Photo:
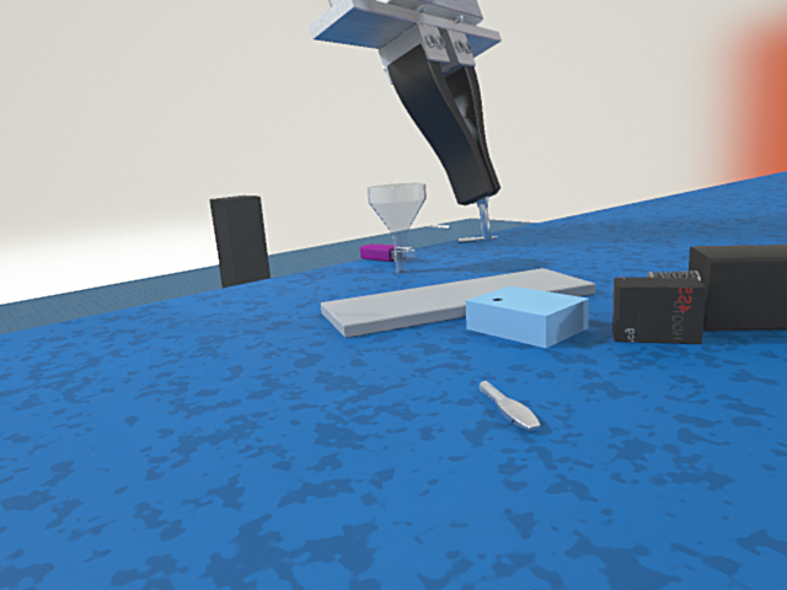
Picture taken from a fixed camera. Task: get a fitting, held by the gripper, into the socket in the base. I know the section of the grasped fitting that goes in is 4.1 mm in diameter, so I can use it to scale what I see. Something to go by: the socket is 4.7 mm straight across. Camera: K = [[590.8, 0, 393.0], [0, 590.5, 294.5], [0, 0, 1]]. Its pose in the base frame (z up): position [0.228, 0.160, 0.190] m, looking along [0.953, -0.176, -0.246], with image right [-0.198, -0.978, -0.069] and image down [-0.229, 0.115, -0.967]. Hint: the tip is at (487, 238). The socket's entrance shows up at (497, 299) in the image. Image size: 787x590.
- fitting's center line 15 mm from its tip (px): (483, 207)
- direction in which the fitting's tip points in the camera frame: [0.17, 0.97, 0.17]
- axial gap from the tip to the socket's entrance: 29.5 mm
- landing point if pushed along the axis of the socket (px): (489, 298)
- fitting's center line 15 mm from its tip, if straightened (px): (486, 207)
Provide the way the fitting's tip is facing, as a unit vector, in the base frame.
[-0.10, -0.08, -0.99]
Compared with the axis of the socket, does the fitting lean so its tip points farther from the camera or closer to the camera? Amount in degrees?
Unclear from this view: somewhere between 16 degrees closer and 14 degrees farther. I'd look again from closer, or from another side.
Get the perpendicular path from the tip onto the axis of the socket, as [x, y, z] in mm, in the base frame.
[-4.1, -2.6, 0.0]
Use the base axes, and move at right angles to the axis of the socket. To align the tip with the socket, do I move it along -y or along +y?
-y
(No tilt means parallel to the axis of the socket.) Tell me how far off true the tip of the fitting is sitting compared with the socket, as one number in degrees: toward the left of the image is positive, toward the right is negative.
-6°
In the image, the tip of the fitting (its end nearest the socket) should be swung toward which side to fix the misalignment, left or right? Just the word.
left
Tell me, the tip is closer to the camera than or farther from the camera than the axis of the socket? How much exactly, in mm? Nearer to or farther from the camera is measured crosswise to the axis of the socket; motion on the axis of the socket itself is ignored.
Unclear from this view: somewhere between 3.0 mm closer and 8.0 mm farther. I'd look again from closer, or from another side.
